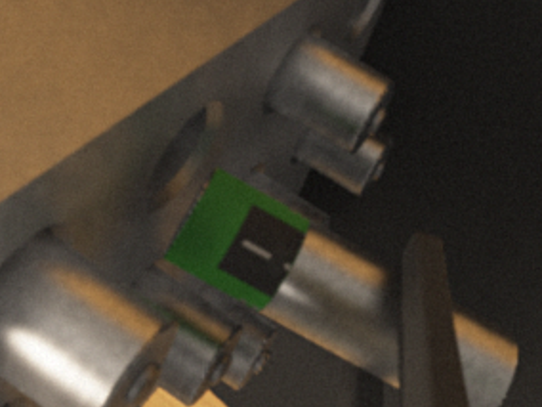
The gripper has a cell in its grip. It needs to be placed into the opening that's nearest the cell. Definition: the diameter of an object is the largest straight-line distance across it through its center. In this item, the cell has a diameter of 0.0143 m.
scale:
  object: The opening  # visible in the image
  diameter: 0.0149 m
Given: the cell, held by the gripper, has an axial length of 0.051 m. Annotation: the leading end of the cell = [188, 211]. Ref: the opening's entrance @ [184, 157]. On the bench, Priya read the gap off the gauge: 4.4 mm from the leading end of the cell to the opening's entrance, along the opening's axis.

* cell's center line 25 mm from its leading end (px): [343, 297]
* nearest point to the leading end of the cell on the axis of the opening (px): [210, 173]
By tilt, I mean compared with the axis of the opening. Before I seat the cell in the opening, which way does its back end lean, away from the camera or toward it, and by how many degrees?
Away from the camera, by 16 degrees.
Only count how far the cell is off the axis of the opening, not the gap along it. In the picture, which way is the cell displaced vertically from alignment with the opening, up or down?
Down
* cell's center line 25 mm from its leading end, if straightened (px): [341, 310]
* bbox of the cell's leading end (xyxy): [161, 165, 215, 257]
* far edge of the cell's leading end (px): [187, 210]
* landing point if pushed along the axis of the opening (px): [162, 194]
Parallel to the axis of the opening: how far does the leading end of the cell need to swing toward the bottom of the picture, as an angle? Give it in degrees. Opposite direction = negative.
-3
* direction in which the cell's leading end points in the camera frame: [-0.85, -0.51, -0.11]
